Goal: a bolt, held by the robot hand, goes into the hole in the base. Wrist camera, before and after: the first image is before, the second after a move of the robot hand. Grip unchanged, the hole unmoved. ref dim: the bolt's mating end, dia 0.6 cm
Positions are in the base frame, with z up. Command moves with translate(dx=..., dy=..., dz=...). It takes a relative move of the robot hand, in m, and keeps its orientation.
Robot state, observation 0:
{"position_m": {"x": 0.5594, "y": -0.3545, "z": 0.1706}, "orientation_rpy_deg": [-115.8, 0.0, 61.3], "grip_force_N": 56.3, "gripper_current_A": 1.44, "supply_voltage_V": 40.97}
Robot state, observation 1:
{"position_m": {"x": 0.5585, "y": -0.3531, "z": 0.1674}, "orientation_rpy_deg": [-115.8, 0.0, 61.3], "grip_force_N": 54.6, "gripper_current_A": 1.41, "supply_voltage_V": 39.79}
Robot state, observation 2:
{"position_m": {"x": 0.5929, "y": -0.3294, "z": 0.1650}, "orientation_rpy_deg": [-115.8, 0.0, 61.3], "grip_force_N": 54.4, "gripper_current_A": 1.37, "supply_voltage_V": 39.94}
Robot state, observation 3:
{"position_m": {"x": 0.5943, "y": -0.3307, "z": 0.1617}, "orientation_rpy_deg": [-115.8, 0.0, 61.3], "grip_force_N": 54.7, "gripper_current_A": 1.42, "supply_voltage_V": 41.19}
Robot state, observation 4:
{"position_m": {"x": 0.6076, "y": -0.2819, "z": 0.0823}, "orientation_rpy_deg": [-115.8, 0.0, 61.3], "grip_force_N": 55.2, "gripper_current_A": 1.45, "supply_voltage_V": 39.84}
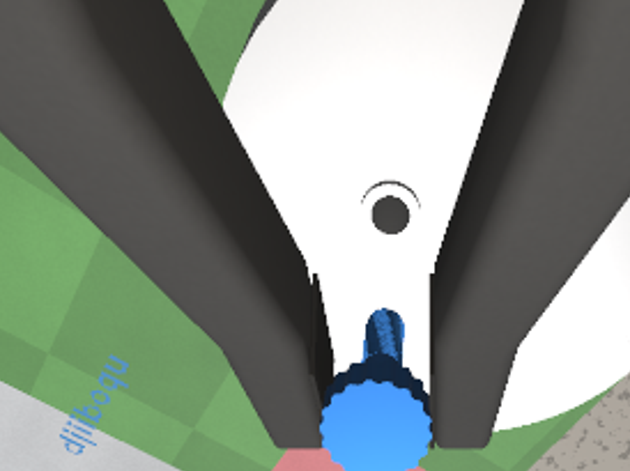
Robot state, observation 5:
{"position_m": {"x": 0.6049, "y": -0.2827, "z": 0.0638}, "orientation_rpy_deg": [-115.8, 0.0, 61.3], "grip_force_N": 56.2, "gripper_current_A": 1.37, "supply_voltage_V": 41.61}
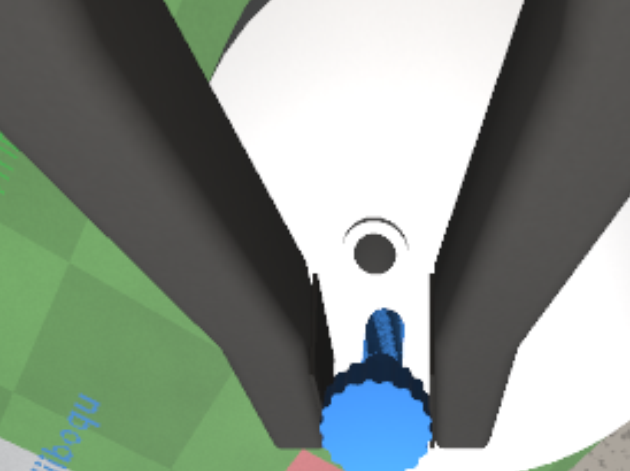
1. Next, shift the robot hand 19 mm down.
translate(dx=0.0000, dy=0.0000, dz=-0.0190)

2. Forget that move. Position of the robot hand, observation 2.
{"x": 0.5929, "y": -0.3294, "z": 0.1650}

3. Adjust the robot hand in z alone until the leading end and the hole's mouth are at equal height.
translate(dx=0.0000, dy=0.0000, dz=-0.0221)
